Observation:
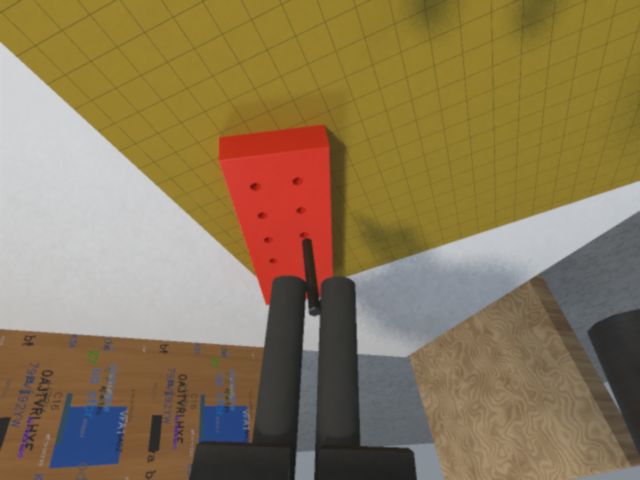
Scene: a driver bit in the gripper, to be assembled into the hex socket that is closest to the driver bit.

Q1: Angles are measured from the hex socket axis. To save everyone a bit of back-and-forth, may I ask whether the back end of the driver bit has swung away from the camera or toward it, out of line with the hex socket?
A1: Toward
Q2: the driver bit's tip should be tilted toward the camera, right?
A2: yes
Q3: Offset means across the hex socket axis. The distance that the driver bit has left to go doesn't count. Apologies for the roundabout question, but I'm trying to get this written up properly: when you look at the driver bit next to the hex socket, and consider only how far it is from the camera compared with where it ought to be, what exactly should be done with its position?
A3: Move it closer to the camera
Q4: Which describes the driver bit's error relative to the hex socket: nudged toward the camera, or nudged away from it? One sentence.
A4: It's nudged away from the camera.
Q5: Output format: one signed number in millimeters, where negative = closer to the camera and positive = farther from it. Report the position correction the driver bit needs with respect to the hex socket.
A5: -2.3
